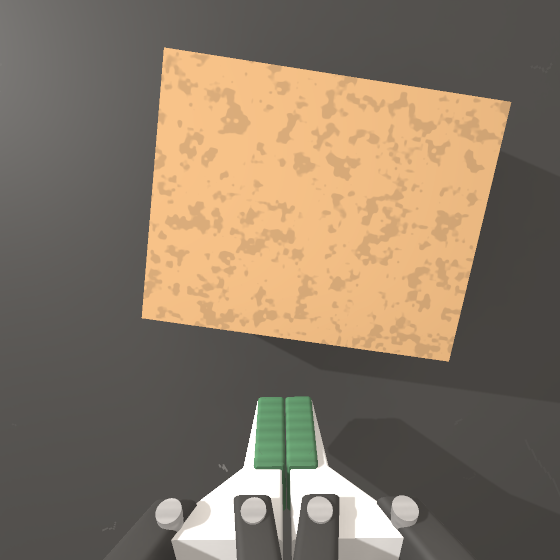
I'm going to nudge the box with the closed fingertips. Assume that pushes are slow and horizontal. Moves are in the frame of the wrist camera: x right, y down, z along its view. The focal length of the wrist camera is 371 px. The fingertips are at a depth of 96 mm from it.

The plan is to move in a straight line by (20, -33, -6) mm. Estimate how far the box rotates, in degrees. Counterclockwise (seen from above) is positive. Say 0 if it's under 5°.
21

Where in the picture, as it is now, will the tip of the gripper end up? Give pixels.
(369, 293)

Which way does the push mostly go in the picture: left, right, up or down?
up

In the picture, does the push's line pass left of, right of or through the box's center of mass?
Right of it
